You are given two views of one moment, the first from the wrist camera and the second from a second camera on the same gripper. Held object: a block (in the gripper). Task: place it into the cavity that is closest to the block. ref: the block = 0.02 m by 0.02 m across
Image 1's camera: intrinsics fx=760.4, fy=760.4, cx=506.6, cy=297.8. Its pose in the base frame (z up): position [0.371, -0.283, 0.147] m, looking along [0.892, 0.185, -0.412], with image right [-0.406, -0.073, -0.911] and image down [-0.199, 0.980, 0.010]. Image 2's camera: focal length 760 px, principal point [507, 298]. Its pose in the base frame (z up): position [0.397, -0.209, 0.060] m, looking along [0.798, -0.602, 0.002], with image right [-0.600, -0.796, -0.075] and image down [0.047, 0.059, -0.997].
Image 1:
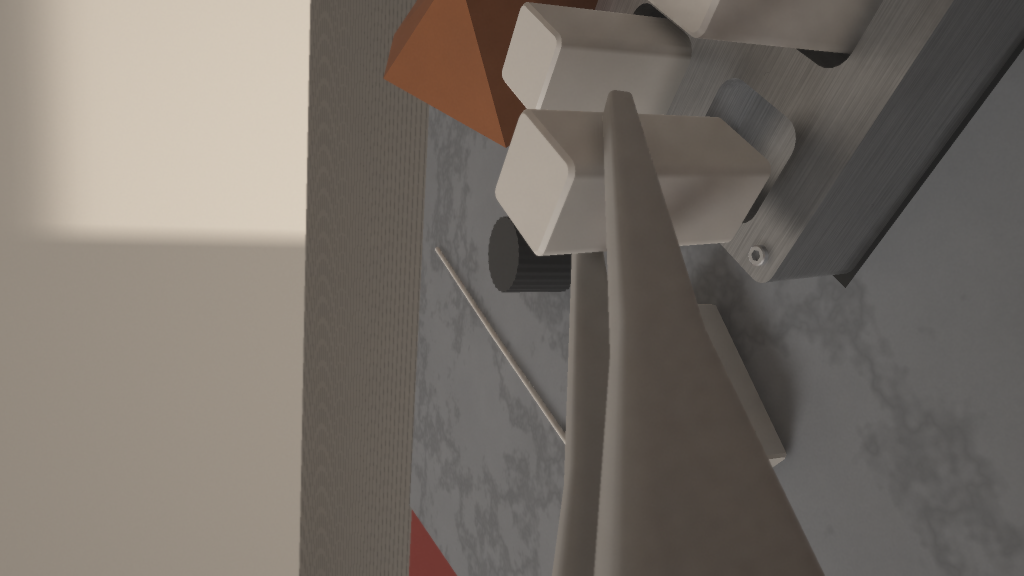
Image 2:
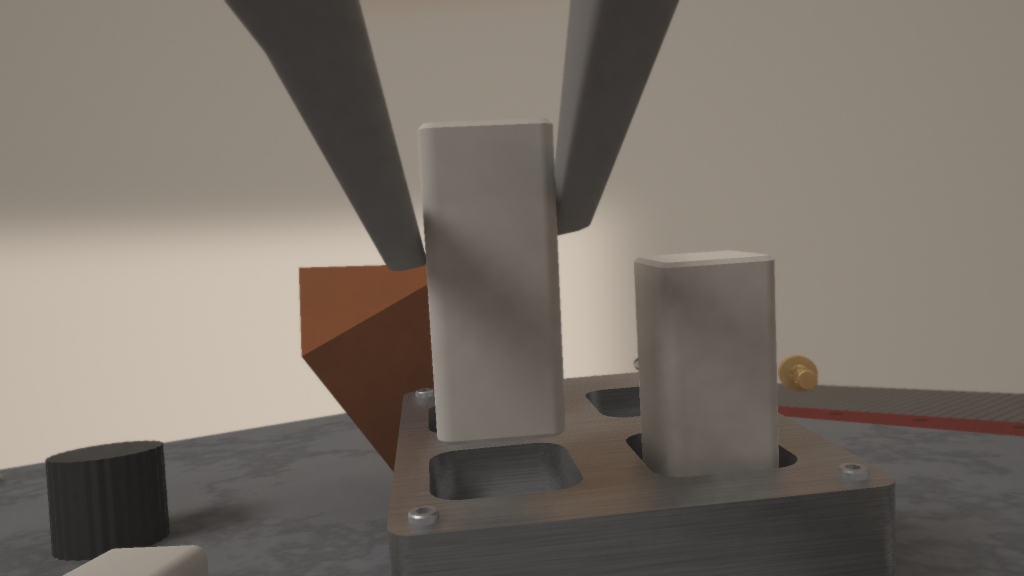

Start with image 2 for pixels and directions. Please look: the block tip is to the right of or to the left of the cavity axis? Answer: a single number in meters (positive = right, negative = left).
-0.0003

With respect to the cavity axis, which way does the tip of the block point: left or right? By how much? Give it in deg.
1° left

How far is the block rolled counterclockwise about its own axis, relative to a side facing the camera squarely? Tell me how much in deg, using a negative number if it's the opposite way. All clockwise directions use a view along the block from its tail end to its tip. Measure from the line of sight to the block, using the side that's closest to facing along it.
+5

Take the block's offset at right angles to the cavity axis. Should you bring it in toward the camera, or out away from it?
Out away from it

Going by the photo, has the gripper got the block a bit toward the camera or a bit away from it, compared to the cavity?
A bit toward the camera, 9.4 mm.

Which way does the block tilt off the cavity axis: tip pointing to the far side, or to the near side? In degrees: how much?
1° to the far side
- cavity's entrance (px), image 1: [736, 151]
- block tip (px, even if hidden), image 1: [723, 179]
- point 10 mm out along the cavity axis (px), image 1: [703, 151]
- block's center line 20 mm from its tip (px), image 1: [650, 181]
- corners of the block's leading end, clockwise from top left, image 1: [717, 118], [773, 168], [729, 241], [680, 190]
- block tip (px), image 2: [497, 424]
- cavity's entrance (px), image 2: [502, 468]
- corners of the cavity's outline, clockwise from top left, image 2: [428, 452], [561, 440], [589, 487], [429, 503]
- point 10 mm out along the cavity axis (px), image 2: [498, 414]
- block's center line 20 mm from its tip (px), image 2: [491, 304]
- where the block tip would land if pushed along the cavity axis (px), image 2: [501, 487]
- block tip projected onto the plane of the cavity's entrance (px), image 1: [760, 179]
